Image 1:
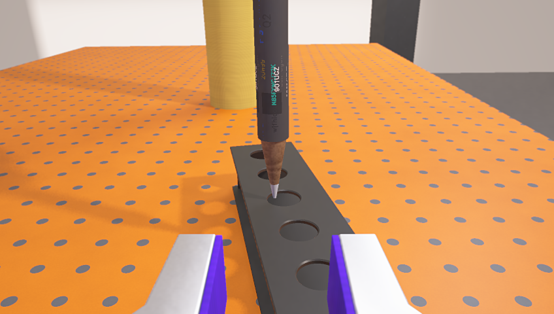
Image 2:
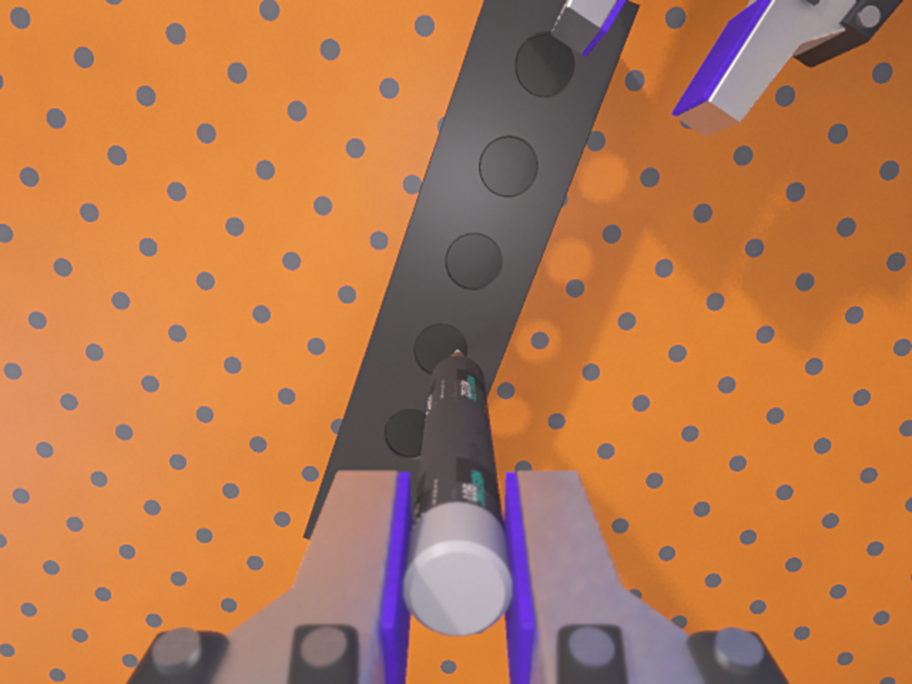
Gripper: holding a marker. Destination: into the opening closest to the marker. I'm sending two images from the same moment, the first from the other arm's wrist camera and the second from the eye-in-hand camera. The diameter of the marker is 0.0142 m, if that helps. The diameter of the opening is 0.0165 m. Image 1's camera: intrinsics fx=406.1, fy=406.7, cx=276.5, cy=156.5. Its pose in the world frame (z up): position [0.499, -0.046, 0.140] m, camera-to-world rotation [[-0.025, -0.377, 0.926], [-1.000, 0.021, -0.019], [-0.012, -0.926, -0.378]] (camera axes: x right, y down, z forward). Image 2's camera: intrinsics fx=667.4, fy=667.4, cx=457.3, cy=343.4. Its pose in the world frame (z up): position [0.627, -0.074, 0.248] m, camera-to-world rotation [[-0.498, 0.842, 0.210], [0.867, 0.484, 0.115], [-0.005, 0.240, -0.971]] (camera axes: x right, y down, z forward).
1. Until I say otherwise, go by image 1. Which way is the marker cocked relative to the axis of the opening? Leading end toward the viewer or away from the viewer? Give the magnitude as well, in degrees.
0°
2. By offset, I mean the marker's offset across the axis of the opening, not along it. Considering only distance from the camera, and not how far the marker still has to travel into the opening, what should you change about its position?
Move it farther from the camera
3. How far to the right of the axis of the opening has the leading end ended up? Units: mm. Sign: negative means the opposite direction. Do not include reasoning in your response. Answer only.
-4
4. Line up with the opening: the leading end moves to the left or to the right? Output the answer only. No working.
Right
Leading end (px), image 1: (274, 197)
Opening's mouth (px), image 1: (283, 197)
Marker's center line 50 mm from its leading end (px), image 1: (272, 95)
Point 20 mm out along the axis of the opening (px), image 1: (283, 159)
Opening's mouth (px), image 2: (441, 351)
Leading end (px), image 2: (457, 352)
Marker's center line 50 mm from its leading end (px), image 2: (457, 405)
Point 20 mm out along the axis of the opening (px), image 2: (439, 368)
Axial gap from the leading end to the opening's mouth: 1 mm
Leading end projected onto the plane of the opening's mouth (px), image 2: (457, 351)
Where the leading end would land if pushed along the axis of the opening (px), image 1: (274, 200)
